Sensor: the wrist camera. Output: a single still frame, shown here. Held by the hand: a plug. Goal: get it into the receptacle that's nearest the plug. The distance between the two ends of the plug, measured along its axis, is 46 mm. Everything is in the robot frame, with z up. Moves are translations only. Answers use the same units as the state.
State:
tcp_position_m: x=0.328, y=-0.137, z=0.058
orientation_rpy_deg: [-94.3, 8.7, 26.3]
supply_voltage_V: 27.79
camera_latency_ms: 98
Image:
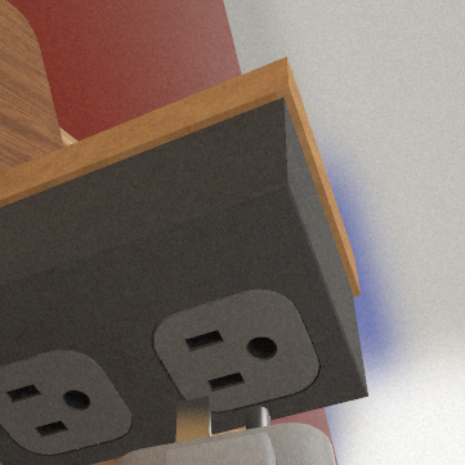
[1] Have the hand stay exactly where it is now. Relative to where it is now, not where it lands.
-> x=0.000, y=0.000, z=0.000
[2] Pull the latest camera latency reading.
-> 98 ms
